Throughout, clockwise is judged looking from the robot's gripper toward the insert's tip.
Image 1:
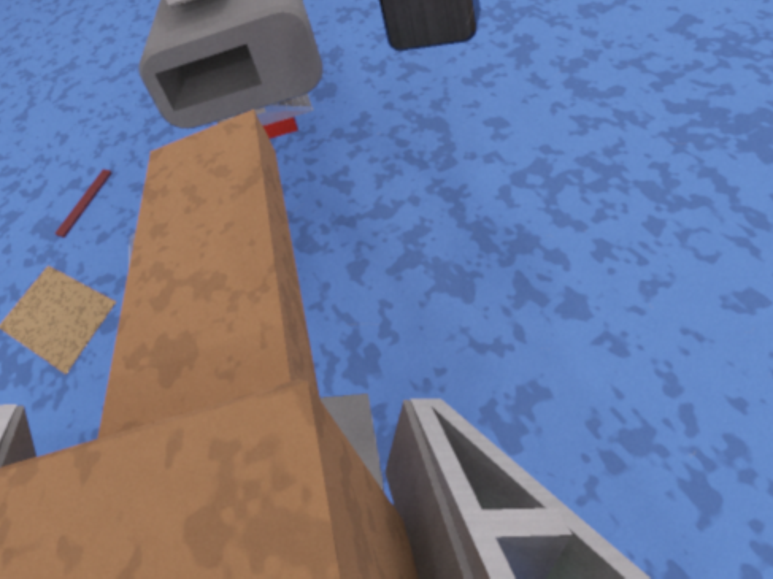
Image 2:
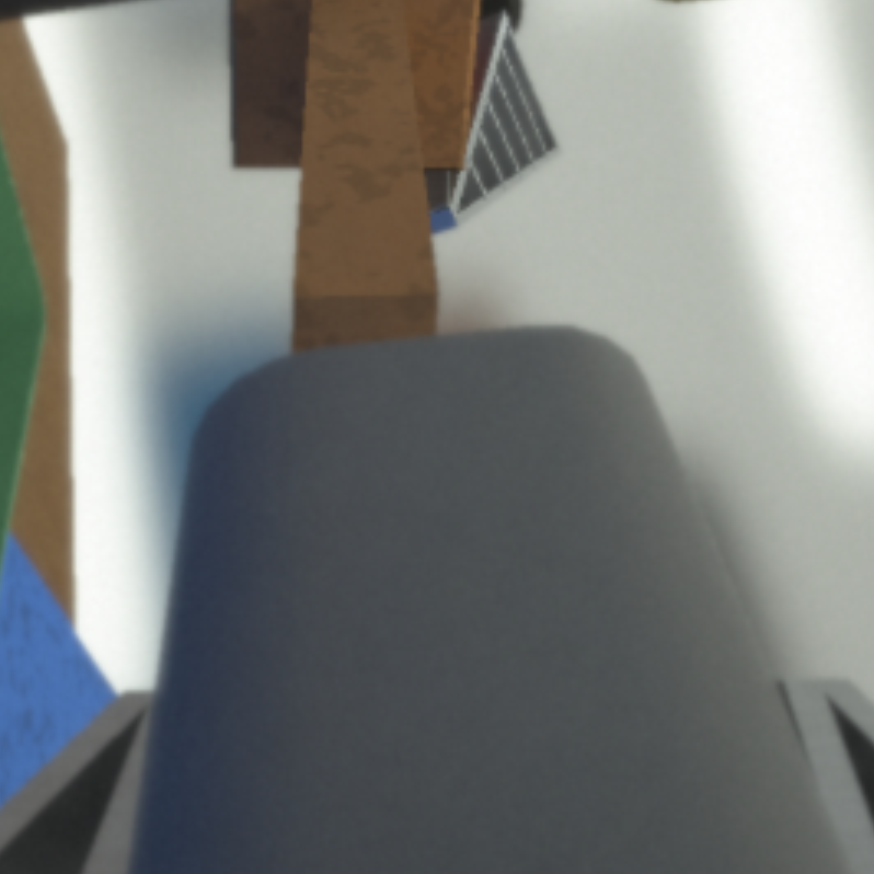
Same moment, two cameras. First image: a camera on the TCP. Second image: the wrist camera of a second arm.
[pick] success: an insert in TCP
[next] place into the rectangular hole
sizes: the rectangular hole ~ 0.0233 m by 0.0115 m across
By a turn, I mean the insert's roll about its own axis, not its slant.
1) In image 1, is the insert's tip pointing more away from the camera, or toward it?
Away
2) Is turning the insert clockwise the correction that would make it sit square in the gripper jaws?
Yes
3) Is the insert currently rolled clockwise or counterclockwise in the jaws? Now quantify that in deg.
Counterclockwise, 26°
